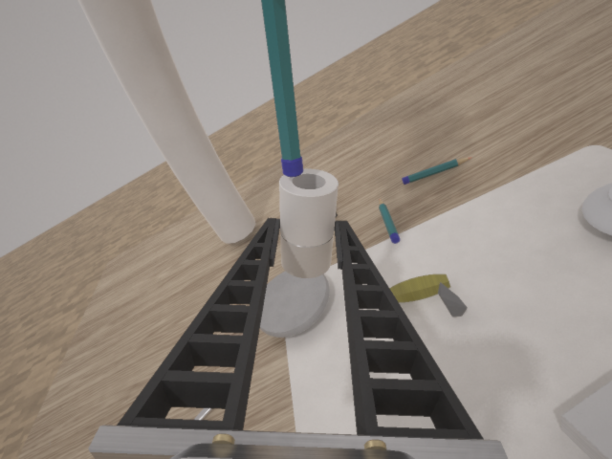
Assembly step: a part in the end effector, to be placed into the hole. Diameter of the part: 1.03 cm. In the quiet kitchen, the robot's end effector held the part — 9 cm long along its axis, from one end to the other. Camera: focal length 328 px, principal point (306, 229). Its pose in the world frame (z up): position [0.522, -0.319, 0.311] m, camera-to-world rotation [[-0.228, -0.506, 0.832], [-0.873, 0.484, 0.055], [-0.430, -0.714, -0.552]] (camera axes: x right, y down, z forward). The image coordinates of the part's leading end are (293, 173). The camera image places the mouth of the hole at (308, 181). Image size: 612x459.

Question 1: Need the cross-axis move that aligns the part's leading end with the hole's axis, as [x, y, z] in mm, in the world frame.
[-1.2, -6.9, -3.6]
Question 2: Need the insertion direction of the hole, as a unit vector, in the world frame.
[0.08, 0.45, -0.89]
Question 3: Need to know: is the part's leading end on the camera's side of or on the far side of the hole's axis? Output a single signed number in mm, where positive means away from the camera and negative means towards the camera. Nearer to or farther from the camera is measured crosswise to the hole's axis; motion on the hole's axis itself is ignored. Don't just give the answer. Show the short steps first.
Leading end at (293, 173), hole at (308, 181)
Gap along the axis ≈ 4.2 mm
Pushed straight in, it lands at (293, 181)
Its miss has a component of 0.5 px towards the camera
Scale that way ≈ 0.92 px/mm
Offset = 0.5 / 0.92 = 0.5 mm
=> -0.5
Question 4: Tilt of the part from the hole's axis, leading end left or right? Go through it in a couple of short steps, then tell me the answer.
Leading end at (293, 173)
50 mm back along its center line: (280, 61)
If it were straight, that would be at (293, 61)
The difference has a component of 13.9 px left
At about 2.44 px/mm, that's 13.9 / 2.44 = 5.7 mm
Its back end leans asin(5.7 / 50) = 7° that way, so its leading end points right
=> Right
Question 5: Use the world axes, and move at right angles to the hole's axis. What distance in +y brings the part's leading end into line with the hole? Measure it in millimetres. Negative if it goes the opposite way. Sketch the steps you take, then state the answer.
Move right ≈ 7.8 mm, along [-0.22, -0.86, -0.45]
Move away from the camera ≈ 0.5 mm, along [0.97, -0.24, -0.03]
y: 7.8 × -0.86 + 0.5 × -0.24 = -6.8 mm
=> -6.8
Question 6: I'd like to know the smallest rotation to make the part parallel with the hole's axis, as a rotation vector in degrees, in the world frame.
[6, -4, -2]
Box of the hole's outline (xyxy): [292, 173, 325, 189]
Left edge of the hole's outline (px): (291, 180)
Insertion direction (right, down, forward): [-0.03, 0.81, 0.58]
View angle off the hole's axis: 63 degrees
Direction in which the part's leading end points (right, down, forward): [0.09, 0.84, 0.54]
